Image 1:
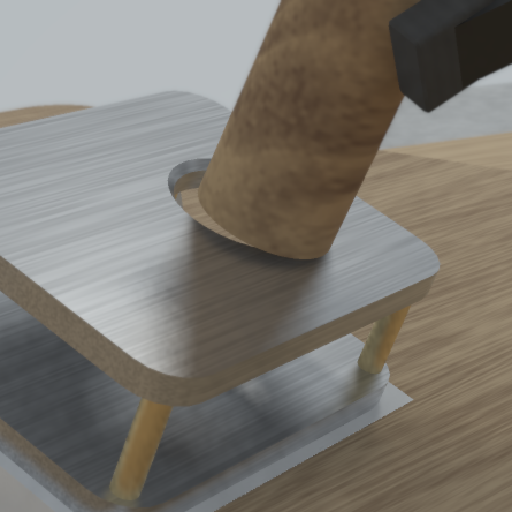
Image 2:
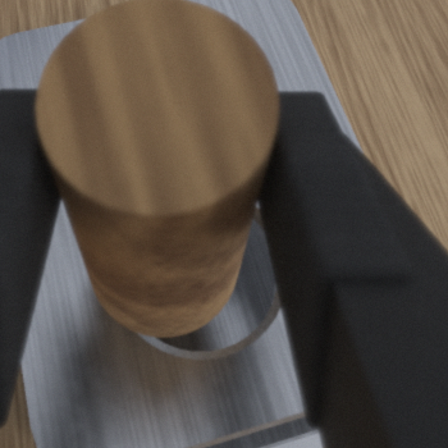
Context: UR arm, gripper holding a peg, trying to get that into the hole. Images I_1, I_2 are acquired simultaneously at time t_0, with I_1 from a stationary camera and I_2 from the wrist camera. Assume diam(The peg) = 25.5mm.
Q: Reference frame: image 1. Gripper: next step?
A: Swing the peg's back end 4° left and 2° to the near side, pivoting on its tip. Shift the peg 4 mm left and 5 mm to the far side. Then push it straight in.
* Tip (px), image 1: [265, 217]
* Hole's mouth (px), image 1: [248, 203]
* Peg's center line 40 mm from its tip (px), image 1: [357, 17]
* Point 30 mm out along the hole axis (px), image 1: [303, 55]
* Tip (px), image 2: [163, 257]
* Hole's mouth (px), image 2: [199, 265]
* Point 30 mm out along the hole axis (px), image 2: [208, 190]
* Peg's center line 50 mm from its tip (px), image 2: [159, 133]
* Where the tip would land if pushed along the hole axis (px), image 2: [163, 260]
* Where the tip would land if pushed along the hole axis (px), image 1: [263, 222]
